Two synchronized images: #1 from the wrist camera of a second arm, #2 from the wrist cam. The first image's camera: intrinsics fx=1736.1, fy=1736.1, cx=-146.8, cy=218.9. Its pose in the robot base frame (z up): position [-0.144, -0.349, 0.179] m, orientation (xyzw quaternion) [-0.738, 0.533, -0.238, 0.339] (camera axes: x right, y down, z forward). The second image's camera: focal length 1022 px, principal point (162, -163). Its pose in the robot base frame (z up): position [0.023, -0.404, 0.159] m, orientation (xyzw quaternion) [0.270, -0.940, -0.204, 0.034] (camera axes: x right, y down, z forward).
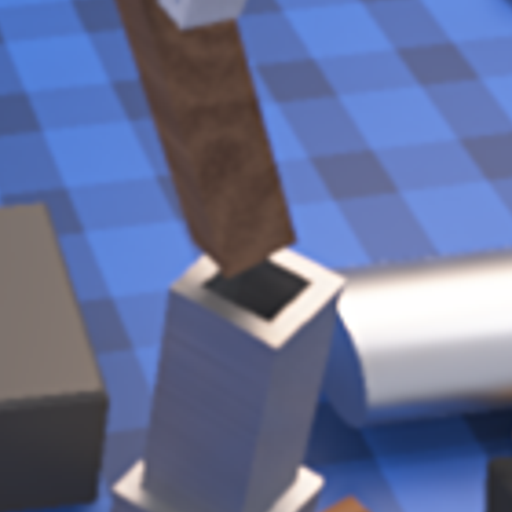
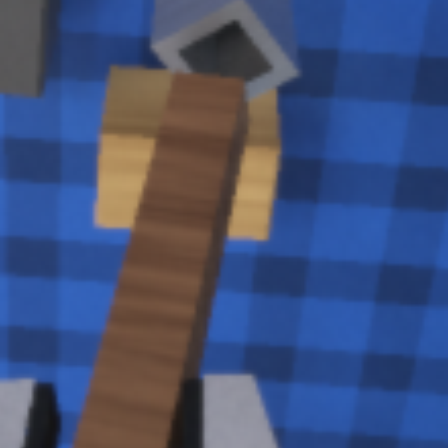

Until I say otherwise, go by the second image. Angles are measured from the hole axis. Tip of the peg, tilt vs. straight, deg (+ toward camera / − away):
18°

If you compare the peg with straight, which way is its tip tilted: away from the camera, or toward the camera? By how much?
Toward the camera, 18 degrees

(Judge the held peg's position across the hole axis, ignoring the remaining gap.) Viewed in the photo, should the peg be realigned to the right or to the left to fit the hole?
Right

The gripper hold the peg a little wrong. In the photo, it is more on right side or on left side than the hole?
Left side

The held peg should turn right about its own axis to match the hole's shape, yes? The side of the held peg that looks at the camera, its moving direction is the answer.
no

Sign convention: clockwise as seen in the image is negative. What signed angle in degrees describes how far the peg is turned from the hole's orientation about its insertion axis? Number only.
-29

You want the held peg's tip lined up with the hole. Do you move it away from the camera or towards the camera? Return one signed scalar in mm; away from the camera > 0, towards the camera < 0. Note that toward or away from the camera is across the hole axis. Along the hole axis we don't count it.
-1.4

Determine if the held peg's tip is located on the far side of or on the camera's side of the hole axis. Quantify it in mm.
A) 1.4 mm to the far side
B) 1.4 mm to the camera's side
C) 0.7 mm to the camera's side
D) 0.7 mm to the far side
A

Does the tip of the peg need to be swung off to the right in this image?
No.

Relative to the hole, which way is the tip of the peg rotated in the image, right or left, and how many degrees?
Right, 11 degrees
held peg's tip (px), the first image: (244, 242)
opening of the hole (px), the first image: (257, 283)
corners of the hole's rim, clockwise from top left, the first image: (199, 285), (245, 245), (315, 281), (270, 324)
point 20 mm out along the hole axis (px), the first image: (289, 120)
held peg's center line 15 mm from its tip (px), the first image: (206, 115)
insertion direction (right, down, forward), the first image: [0.01, 0.75, 0.66]
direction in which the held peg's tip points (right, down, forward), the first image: [0.35, 0.78, 0.52]
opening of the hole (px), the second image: (225, 60)
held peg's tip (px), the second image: (212, 96)
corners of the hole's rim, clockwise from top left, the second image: (176, 51), (236, 19), (274, 69), (215, 100)
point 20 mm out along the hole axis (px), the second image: (227, 187)
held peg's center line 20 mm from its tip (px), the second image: (171, 271)
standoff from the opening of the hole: 4.6 mm
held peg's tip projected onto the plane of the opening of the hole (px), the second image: (212, 70)
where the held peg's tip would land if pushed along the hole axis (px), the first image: (237, 276)

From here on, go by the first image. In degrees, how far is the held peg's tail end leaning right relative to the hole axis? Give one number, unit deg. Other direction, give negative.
-21
